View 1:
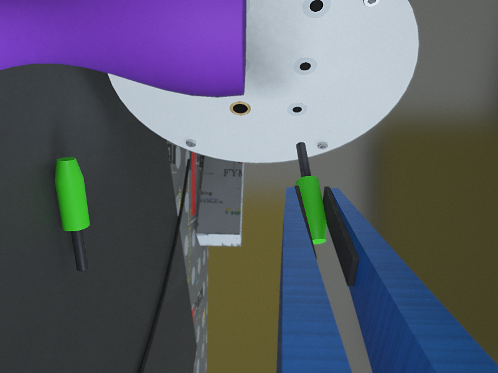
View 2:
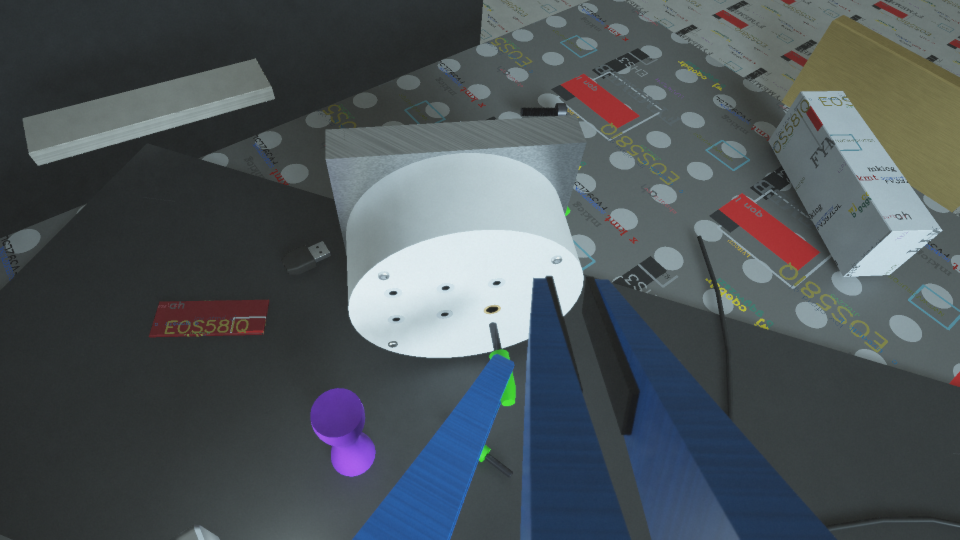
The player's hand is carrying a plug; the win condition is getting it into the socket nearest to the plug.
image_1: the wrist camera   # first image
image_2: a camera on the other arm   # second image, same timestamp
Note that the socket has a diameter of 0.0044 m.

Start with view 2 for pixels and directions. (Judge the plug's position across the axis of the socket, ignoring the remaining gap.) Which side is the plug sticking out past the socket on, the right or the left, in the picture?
left
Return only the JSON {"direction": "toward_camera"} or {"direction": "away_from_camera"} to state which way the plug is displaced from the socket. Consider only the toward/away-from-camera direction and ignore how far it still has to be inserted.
{"direction": "toward_camera"}
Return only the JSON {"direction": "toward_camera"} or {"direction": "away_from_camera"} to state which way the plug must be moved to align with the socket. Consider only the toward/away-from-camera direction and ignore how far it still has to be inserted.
{"direction": "away_from_camera"}
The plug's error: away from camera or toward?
Toward the camera.
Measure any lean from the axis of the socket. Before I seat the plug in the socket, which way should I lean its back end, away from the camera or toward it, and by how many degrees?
Away from the camera, by 5.8 degrees.
